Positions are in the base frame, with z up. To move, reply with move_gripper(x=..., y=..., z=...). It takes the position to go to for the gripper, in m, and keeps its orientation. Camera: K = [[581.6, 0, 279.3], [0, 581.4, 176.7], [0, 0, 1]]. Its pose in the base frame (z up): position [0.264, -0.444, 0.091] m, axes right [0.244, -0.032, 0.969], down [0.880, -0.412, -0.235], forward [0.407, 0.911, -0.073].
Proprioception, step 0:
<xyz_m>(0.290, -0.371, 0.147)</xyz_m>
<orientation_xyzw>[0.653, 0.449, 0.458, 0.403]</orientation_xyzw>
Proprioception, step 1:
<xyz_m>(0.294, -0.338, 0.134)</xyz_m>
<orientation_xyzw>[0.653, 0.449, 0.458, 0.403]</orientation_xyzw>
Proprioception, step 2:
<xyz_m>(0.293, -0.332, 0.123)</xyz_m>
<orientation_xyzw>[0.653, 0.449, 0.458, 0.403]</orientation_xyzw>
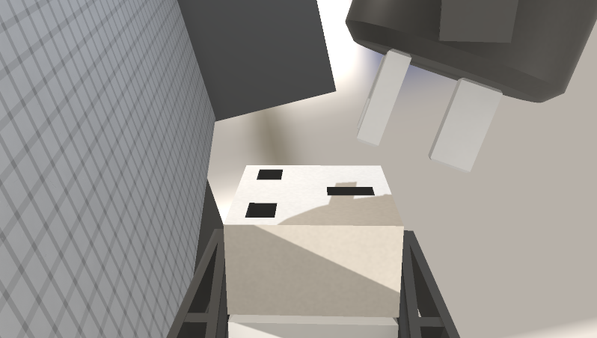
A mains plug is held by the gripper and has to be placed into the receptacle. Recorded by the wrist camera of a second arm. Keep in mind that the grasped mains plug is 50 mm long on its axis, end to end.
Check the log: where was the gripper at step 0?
(0.290, -0.371, 0.147)
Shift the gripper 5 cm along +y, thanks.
move_gripper(x=0.293, y=-0.282, z=0.123)
